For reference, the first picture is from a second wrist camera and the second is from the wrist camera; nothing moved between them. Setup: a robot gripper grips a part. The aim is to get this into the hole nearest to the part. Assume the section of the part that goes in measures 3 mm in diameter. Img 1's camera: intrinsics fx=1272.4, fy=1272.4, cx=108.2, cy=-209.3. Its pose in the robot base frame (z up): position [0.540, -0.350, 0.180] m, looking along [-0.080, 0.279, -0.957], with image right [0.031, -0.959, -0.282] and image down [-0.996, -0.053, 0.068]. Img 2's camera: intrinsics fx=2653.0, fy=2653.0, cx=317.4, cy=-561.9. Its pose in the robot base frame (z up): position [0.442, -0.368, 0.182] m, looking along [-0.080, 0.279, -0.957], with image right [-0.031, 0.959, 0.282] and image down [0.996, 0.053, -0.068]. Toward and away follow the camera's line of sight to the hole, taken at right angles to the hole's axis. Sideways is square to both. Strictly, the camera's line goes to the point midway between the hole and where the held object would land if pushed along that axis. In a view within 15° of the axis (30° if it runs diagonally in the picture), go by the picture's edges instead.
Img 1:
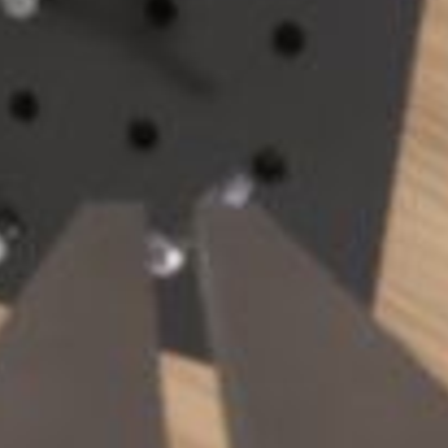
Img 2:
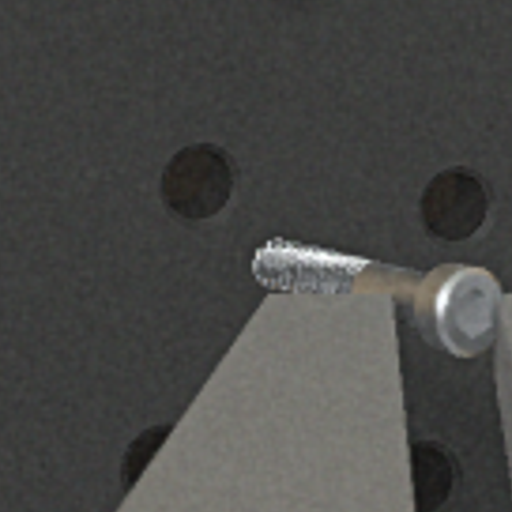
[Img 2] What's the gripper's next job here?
Swing the part's tail end 16 degrees to the left and 4 degrees toward the bottom of the picture, pivoting on its tip. Shift the part 0.001 m to the left and 0.002 m toward the top of the picture. Then push it straight in.
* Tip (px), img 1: (240, 183)
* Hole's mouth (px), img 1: (267, 166)
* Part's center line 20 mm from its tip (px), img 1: (159, 252)
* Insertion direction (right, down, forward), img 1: [0.28, -0.07, 0.96]
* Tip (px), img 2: (273, 263)
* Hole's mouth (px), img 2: (201, 186)
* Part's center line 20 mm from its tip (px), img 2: (469, 311)
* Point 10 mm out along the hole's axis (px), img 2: (240, 219)
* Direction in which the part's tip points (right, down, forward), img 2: [-0.54, 0.13, 0.83]
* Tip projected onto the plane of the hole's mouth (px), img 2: (221, 218)
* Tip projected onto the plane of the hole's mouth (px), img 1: (257, 149)

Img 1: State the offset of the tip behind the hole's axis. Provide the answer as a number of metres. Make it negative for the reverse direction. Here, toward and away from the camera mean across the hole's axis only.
-0.001
